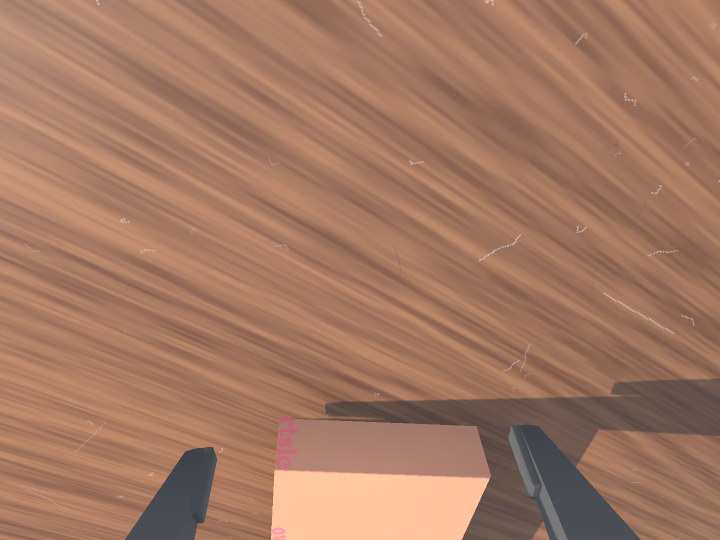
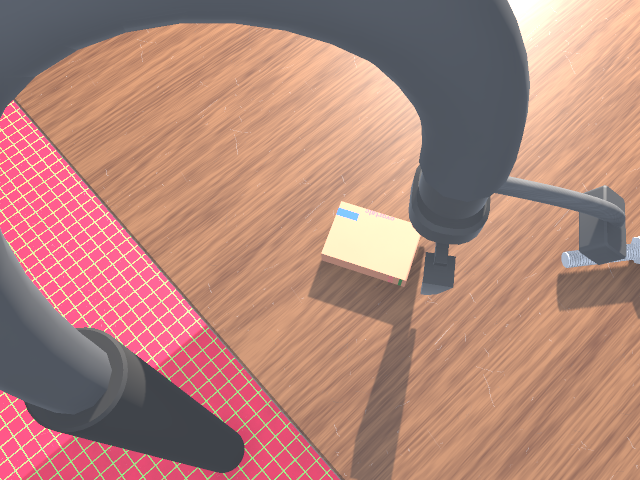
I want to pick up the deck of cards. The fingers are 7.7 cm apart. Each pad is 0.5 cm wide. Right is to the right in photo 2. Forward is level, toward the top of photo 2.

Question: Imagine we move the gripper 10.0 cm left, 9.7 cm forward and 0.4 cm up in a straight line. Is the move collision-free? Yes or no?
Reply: No
